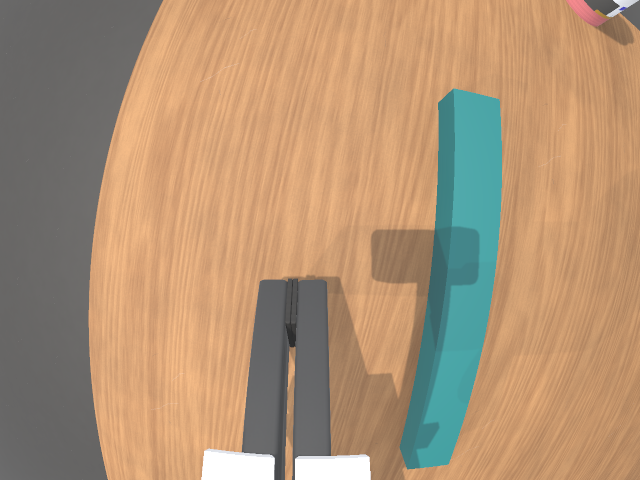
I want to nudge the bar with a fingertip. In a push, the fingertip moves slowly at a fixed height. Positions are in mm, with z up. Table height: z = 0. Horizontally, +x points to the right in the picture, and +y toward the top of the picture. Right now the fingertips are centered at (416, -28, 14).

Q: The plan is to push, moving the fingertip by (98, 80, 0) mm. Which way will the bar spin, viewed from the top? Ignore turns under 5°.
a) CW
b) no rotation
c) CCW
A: a

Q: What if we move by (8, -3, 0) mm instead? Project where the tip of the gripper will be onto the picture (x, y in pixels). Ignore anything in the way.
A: (313, 300)

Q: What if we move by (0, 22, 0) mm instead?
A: (294, 241)
